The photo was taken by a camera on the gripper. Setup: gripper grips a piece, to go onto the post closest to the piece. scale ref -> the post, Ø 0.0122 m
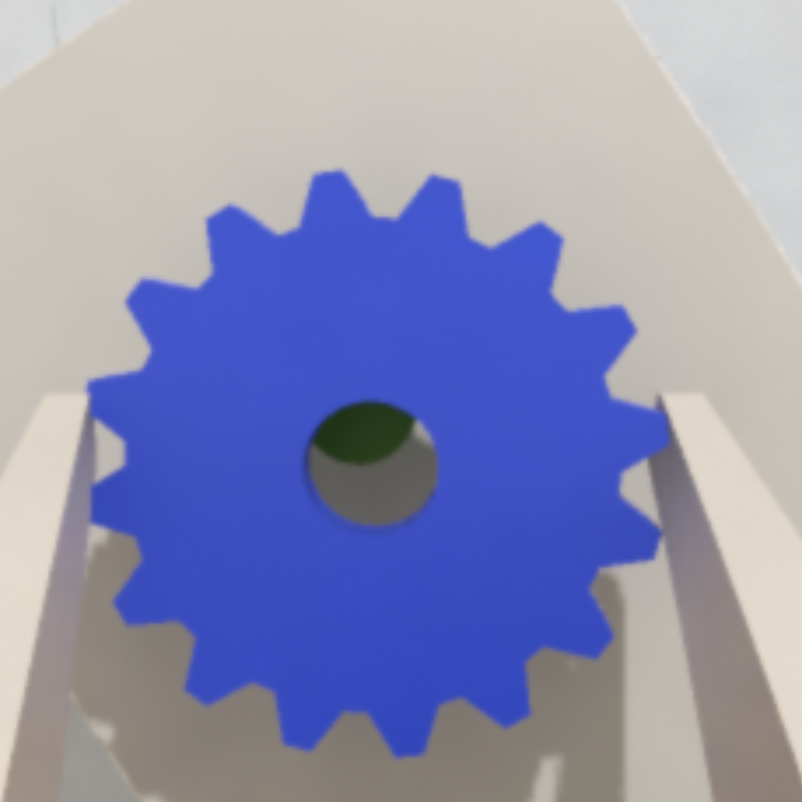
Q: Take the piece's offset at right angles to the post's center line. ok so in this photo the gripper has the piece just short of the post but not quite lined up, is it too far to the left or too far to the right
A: too far to the right
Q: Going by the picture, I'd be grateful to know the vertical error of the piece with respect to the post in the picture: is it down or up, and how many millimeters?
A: Down, 5.4 mm
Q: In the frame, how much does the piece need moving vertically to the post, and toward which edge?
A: 5.4 mm, toward the top edge
